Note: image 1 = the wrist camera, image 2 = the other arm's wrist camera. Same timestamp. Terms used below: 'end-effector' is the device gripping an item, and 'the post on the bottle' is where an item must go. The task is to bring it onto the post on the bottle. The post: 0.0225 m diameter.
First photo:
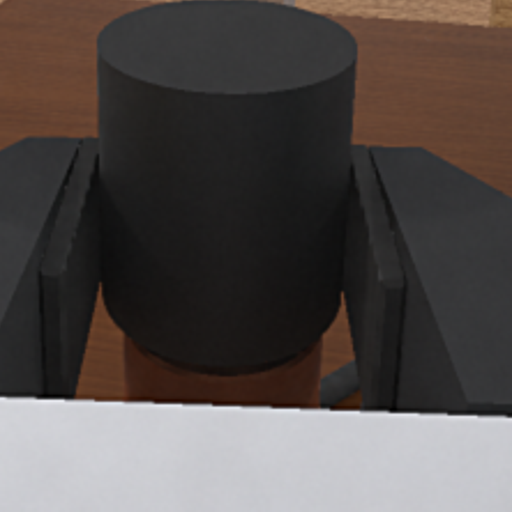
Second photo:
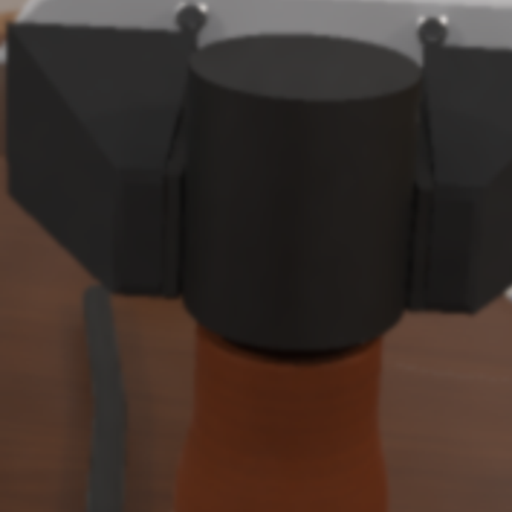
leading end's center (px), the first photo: [221, 285]
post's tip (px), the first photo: [223, 308]
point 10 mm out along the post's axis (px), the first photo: [225, 230]
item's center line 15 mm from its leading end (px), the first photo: [223, 165]
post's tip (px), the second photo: [290, 325]
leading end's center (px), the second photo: [293, 302]
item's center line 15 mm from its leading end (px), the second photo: [299, 183]
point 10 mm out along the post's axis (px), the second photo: [294, 247]
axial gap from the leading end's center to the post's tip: 2.9 mm
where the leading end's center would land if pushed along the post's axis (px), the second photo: [292, 325]
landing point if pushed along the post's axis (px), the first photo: [220, 308]
